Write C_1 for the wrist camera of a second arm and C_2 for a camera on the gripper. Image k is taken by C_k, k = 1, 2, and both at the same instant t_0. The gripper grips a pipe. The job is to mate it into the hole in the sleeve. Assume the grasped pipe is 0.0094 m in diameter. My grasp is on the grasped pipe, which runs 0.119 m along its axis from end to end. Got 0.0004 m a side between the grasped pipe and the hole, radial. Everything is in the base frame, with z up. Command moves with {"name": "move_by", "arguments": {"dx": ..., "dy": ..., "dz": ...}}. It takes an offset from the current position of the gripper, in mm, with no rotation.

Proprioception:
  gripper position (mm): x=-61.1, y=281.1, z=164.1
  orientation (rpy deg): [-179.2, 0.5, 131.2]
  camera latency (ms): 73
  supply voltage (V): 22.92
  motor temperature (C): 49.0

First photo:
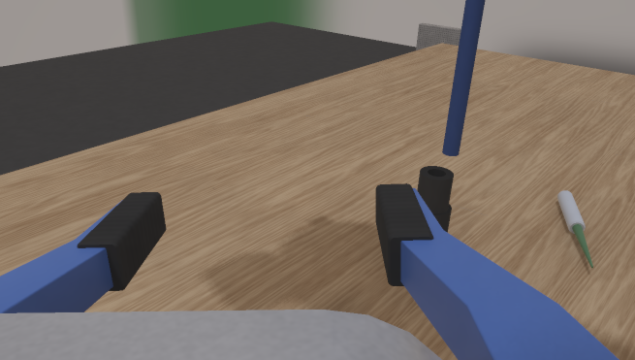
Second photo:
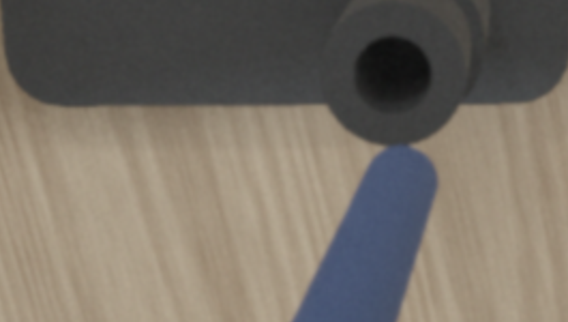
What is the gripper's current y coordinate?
281.1 mm
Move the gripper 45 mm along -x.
{"name": "move_by", "arguments": {"dx": -45.0, "dy": 0.0, "dz": 0.0}}
